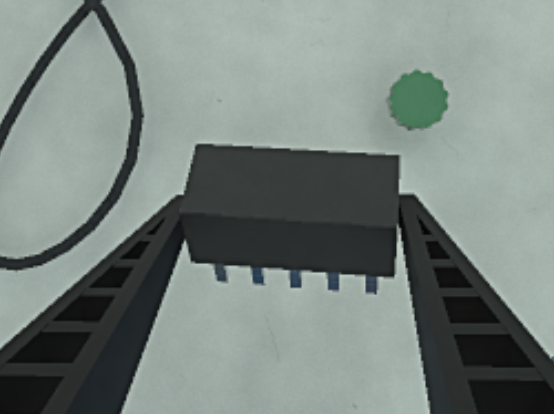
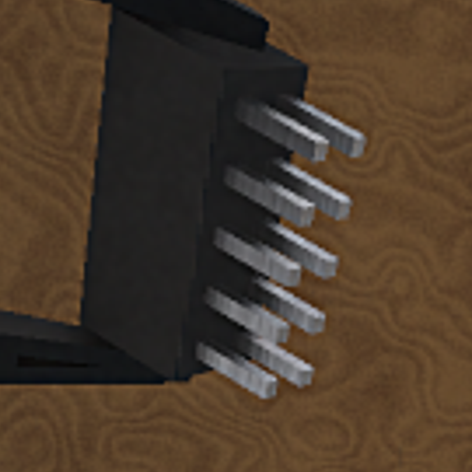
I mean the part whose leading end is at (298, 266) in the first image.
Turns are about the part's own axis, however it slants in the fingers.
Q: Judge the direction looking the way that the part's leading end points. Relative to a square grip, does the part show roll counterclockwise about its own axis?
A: no
